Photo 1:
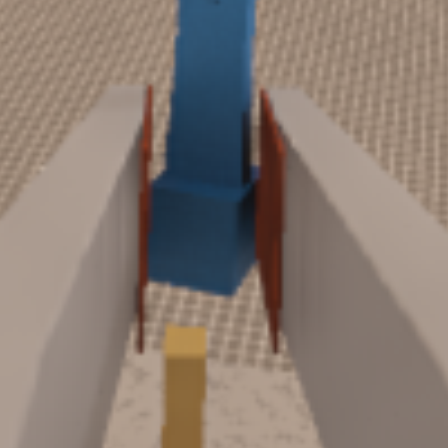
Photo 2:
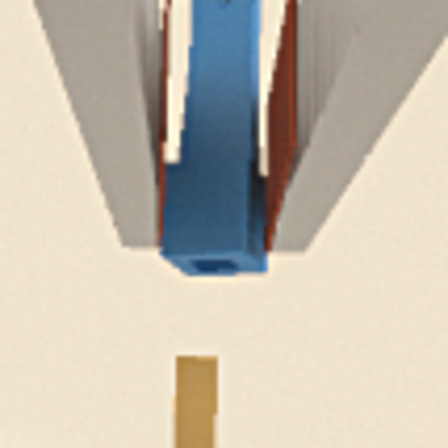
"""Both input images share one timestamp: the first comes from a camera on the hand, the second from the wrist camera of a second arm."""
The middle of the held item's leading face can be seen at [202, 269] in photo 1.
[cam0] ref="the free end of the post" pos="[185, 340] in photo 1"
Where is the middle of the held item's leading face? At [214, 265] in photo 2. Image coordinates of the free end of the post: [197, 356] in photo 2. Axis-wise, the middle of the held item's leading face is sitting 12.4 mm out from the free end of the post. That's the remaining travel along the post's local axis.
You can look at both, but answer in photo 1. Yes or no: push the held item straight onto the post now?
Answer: No. Swing the held item's tail end 11° towards the camera, pivoting on its leading end. Roll it 20° counterclockwise, as seen from its tail end. Shift the held item 2 mm left and 1 mm away from the camera. Then push it straight on.
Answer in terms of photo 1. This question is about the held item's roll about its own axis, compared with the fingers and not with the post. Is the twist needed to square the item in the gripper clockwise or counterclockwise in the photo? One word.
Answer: counterclockwise
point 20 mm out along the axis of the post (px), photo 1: [189, 215]
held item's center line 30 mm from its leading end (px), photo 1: [214, 48]
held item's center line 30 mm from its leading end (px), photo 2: [224, 56]
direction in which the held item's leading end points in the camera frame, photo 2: [-0.05, 0.98, -0.17]
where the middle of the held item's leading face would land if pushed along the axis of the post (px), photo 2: [211, 357]
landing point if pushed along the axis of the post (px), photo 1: [199, 345]
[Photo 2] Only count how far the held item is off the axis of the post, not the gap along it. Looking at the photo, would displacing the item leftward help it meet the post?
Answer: Yes
